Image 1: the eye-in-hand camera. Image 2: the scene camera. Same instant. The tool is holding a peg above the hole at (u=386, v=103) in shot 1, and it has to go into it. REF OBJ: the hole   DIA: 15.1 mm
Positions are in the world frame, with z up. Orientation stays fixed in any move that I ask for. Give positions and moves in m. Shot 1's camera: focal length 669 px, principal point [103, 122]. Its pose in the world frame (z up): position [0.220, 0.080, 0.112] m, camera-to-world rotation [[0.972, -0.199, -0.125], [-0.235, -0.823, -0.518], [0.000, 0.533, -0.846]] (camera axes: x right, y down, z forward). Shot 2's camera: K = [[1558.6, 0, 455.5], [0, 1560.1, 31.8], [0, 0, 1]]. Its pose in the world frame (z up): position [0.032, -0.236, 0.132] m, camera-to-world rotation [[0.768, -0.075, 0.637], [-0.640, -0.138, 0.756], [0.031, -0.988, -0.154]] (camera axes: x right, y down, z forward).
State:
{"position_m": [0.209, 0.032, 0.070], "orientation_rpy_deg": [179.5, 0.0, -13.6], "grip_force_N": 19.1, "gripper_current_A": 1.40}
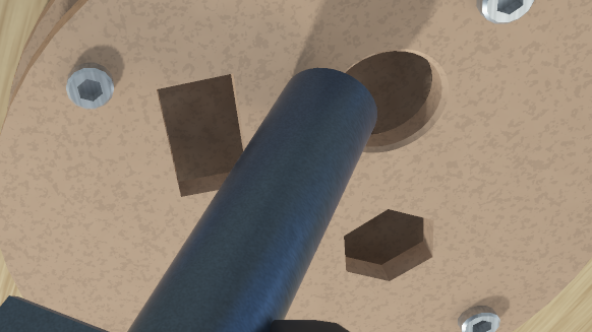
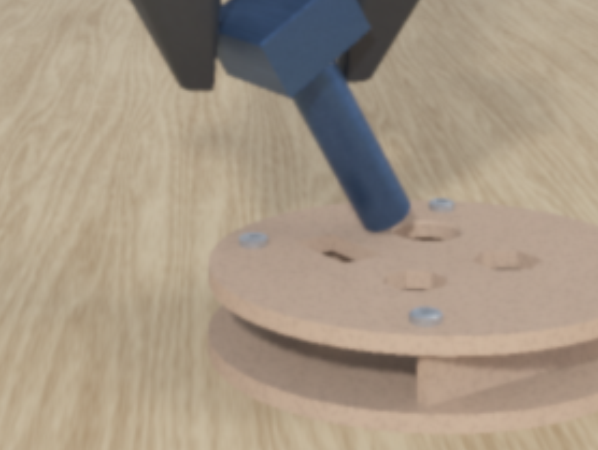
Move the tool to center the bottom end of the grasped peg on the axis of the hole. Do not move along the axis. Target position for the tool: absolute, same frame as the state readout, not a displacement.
[0.218, 0.028, 0.070]
